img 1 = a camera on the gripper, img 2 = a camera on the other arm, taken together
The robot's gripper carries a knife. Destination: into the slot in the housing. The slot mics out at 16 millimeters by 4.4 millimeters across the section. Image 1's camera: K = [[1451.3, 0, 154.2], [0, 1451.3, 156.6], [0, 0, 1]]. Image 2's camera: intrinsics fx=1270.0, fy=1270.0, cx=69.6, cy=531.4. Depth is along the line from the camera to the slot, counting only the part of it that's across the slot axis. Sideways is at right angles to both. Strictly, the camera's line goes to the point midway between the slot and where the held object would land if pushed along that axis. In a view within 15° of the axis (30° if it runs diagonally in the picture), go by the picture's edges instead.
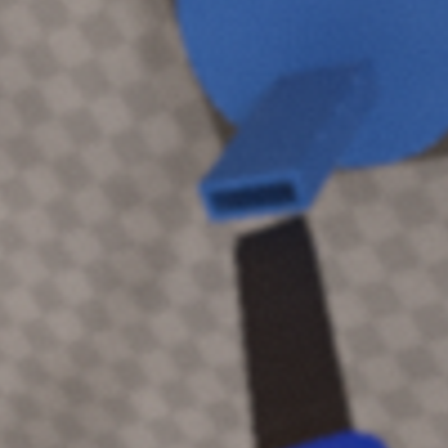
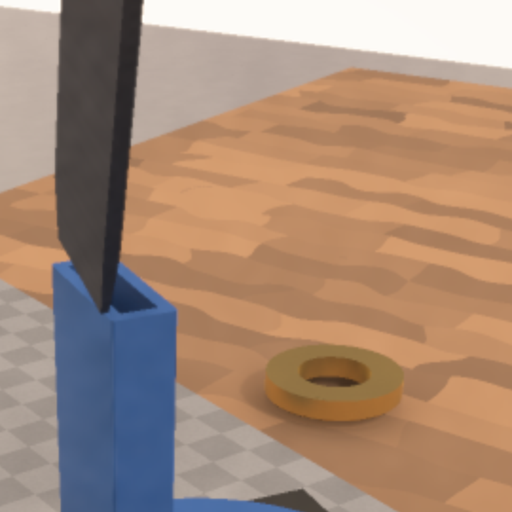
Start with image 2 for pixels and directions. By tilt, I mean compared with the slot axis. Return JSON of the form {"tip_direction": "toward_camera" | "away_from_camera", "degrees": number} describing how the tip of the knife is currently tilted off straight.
{"tip_direction": "away_from_camera", "degrees": 23}
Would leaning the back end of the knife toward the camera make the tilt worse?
Yes
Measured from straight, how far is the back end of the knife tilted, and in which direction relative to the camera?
23°, toward the camera
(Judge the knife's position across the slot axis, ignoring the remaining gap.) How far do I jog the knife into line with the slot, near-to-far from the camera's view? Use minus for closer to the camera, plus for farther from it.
+4 mm
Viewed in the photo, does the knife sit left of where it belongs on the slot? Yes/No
Yes
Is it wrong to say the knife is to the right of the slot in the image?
Yes
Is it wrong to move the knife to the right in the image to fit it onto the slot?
No
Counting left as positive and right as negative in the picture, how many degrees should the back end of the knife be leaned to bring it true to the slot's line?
4°
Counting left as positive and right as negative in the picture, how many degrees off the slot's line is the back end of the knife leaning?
-4°
